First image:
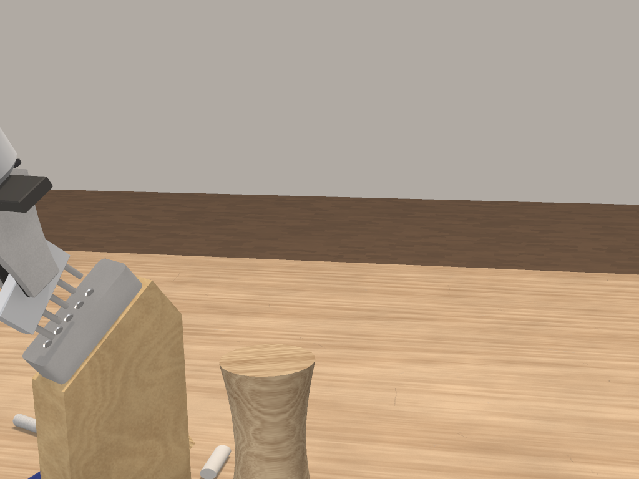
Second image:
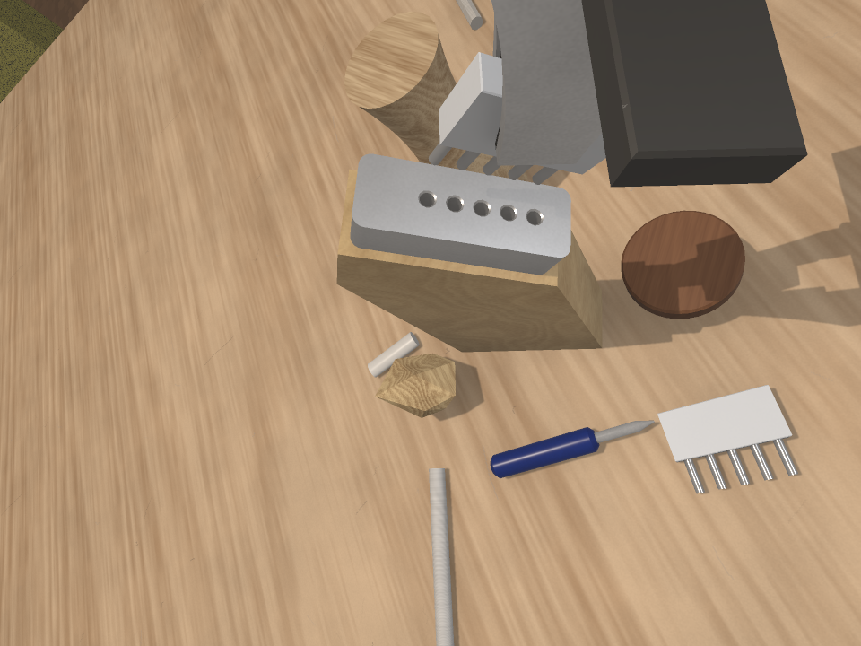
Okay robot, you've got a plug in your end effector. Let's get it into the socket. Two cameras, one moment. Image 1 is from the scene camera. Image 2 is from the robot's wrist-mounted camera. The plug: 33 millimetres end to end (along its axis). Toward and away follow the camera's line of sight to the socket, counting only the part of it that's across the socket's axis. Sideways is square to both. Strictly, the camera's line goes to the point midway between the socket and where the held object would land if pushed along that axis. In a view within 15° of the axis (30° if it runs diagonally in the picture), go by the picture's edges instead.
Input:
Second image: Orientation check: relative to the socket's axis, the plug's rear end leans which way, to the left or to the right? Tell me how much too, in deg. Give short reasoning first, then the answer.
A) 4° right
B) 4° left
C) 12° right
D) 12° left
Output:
Leading end at (487, 170)
10 mm back along its center line: (507, 151)
If it were straight, that would be at (499, 148)
The difference has a component of 7.8 px to the right
At about 3.95 px/mm, that's 7.8 / 3.95 = 2.0 mm
Its rear end leans asin(2.0 / 10) = 12° that way, so its leading end points to the left
Answer: C
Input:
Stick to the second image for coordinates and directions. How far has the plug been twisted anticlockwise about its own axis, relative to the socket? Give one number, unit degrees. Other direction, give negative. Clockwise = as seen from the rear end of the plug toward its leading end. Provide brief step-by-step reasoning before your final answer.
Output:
Across its leading end, its midline runs from (428, 158) to (541, 180)
Matched to the socket, that would run from (428, 151) to (541, 187)
So it's rolled about 7° anticlockwise
Answer: 7
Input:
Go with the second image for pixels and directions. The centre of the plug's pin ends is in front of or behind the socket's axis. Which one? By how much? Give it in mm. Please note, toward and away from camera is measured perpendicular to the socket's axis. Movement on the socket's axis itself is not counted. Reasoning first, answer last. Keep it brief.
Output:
The second image: leading end at (487, 170), socket at (482, 208)
The first image: leading end at (66, 306), socket at (68, 317)
Let g be the gap along the axis, d the offset away from the second image's camera, and s the offset to the right in the second image
s ≈ -4.0 mm
In the second image it looks 9.3 mm out along the axis: 0.53 g + 0.85 d + 0.02 s = 9.3
In the first image it looks 4.5 mm out along the axis: 0.85 g - 0.53 d + 0.09 s = 4.5
Solving: g = 9.1 mm, d = 5.4 mm
Answer: behind, 5.4 mm
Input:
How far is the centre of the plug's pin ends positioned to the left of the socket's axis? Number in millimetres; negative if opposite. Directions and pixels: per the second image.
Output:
4.0
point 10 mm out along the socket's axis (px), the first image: (56, 304)
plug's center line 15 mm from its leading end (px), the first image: (43, 292)
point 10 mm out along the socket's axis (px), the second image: (492, 190)
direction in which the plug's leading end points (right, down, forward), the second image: [-0.38, 0.19, 0.90]
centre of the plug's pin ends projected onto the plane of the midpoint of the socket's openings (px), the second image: (478, 187)
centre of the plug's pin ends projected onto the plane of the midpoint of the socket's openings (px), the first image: (78, 318)
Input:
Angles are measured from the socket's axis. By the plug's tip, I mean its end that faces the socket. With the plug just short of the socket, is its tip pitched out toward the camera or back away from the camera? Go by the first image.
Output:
Back away from the camera
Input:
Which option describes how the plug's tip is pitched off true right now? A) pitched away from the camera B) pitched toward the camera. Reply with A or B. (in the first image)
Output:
A
